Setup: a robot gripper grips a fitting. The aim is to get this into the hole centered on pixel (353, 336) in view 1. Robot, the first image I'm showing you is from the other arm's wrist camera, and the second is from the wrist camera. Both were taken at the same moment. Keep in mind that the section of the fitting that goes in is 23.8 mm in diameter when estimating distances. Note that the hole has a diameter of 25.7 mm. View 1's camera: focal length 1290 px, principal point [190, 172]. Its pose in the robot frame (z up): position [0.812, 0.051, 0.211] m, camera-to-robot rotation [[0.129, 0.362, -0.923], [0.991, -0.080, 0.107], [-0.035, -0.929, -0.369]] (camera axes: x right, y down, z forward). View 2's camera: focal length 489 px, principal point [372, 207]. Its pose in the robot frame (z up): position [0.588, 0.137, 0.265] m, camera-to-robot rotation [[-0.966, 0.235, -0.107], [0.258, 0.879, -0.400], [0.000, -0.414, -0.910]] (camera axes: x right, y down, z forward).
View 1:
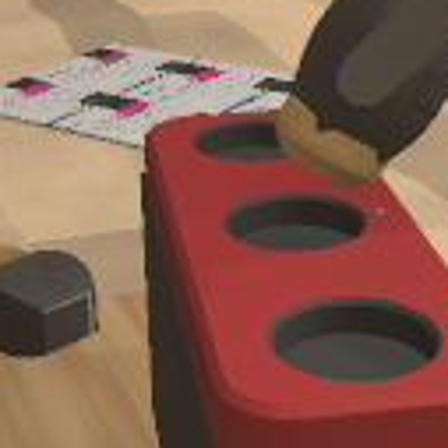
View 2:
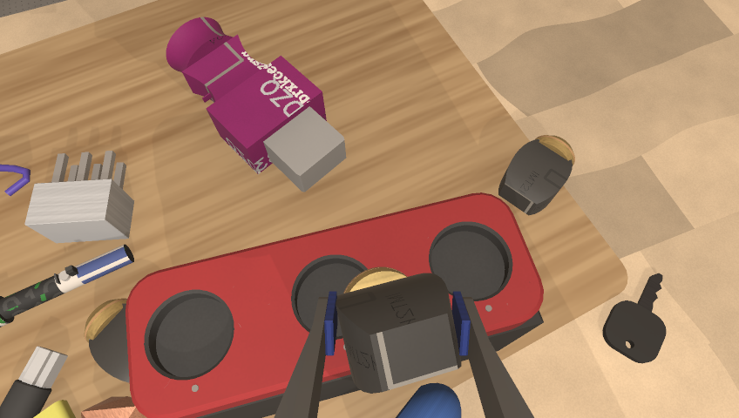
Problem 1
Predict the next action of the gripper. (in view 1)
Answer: Swing the fitting's tail end 30 degrees left and 13 degrees to the near side, pivoting on its tip. Shift the fitting 7 mm right and 58 mm to the near side. Then push it straight in.
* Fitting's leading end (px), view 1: [316, 166]
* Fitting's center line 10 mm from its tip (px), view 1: [341, 123]
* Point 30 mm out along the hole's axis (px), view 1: [356, 159]
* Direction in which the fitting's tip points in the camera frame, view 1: [-0.48, 0.85, 0.19]
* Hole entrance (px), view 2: [189, 333]
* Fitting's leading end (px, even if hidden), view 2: [377, 302]
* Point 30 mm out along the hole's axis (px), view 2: [149, 311]
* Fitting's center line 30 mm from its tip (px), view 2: [403, 336]
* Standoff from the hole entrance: 6 mm
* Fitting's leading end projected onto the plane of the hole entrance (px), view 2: [376, 306]
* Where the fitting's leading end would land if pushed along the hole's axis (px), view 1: [316, 193]
